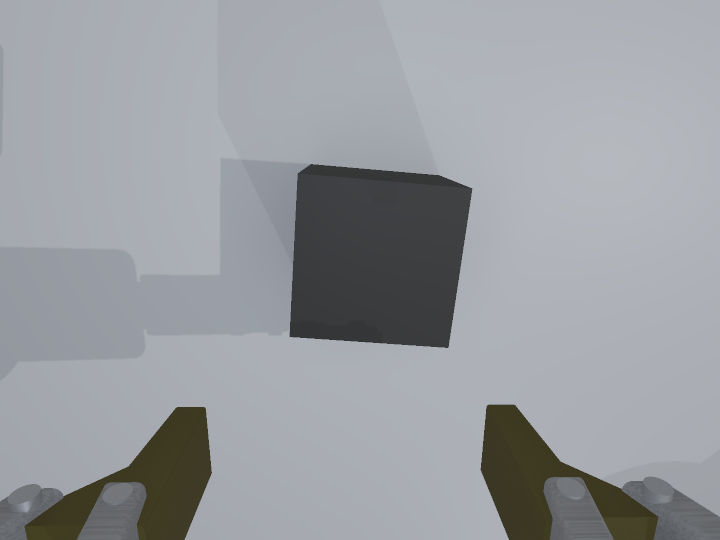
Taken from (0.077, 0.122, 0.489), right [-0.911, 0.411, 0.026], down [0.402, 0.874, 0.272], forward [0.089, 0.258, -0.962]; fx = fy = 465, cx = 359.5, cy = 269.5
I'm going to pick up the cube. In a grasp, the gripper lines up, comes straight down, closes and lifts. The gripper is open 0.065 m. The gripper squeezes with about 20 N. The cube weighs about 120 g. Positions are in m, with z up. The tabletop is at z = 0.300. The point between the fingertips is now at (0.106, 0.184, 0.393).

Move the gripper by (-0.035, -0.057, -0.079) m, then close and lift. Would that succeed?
No
